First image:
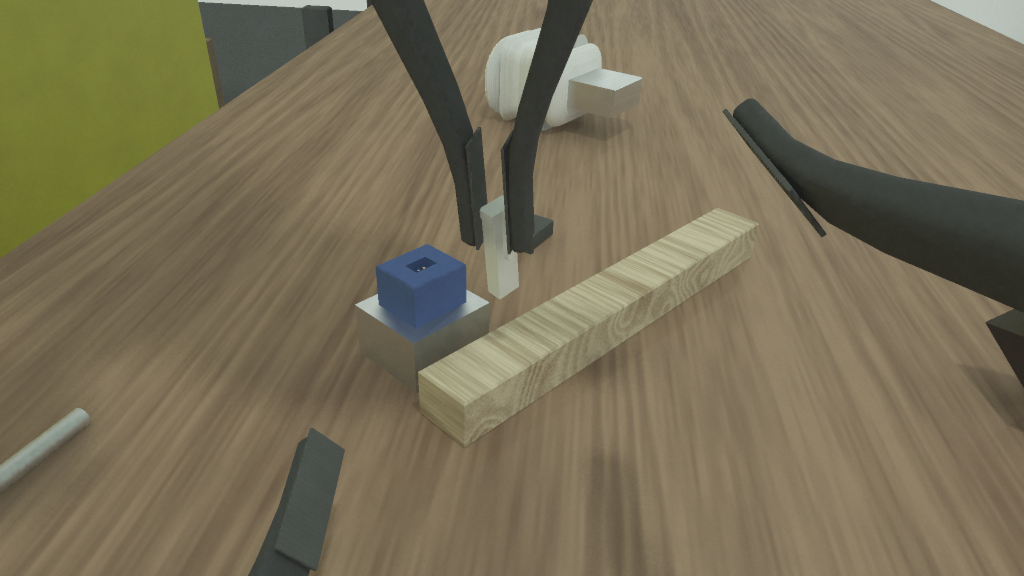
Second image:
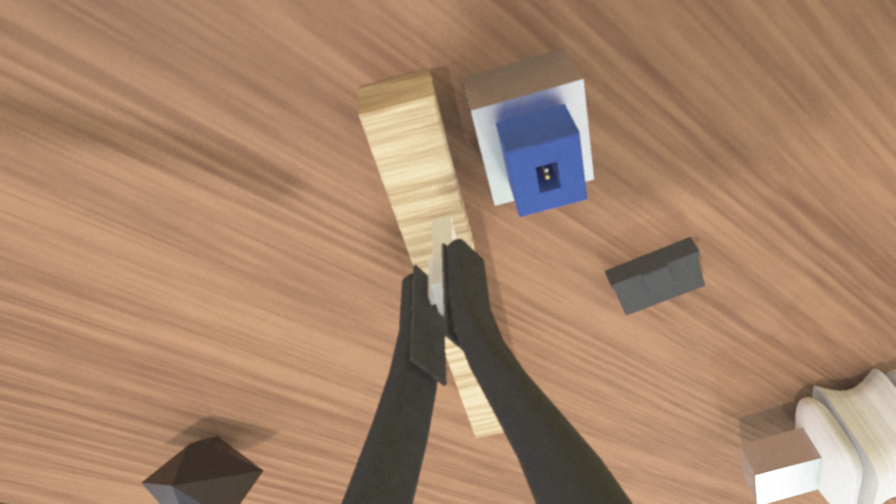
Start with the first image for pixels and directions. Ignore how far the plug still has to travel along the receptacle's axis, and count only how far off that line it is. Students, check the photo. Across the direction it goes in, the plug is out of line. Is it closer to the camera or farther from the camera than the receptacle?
Closer
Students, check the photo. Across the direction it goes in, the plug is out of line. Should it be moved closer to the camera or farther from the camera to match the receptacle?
Farther
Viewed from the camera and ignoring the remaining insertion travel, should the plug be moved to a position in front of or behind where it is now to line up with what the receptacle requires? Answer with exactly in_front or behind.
behind
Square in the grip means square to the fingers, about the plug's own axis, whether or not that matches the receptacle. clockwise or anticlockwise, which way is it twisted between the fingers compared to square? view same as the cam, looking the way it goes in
clockwise
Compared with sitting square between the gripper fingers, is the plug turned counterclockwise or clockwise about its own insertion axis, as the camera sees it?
Clockwise
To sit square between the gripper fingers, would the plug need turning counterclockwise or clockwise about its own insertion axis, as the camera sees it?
Counterclockwise
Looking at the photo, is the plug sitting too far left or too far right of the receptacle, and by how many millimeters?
Too far right, 22.6 mm
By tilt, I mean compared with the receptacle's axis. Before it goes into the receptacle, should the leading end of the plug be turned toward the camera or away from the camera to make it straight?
toward
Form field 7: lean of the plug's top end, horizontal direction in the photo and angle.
Left, 5.0°
